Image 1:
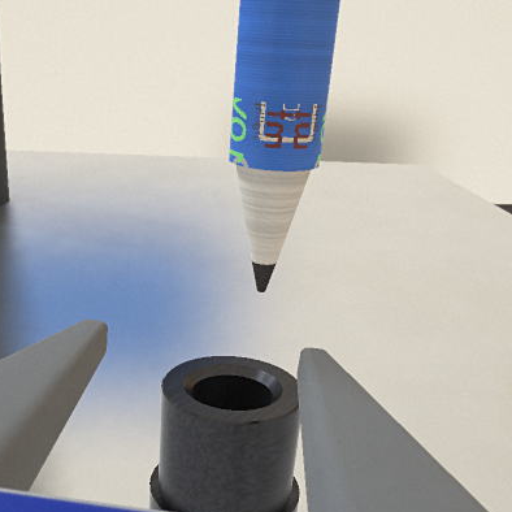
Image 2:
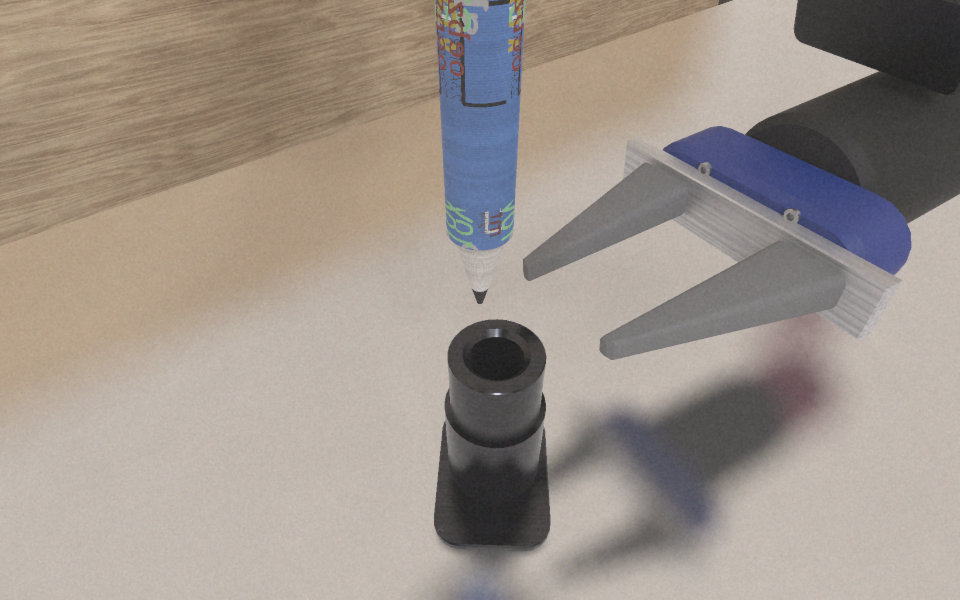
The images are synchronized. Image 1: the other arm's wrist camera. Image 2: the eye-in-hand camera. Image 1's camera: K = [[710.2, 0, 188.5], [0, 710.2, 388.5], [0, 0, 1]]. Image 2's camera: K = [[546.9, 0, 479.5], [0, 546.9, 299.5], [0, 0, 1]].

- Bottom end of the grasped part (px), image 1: (261, 290)
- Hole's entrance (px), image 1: (232, 385)
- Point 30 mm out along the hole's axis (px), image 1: (244, 249)
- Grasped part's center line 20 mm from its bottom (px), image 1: (270, 191)
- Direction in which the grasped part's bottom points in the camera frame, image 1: [-0.04, 0.88, 0.47]
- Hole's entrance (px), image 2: (496, 353)
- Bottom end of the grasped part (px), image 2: (480, 302)
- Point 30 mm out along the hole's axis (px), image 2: (499, 281)
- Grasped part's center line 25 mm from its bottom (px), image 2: (480, 231)
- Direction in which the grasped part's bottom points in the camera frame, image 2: [0.00, 0.72, 0.69]
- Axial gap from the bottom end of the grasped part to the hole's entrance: 21 mm
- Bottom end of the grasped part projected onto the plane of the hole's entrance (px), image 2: (480, 349)
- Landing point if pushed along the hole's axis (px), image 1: (252, 379)
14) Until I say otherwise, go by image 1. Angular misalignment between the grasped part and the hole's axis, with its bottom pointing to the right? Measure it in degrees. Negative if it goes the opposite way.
0.0
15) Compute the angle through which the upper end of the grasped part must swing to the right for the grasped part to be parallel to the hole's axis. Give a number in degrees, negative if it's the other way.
0.0
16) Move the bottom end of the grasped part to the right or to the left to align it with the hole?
Left
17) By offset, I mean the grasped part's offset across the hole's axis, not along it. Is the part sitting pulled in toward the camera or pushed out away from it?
Pushed out away from the camera, 4 mm.
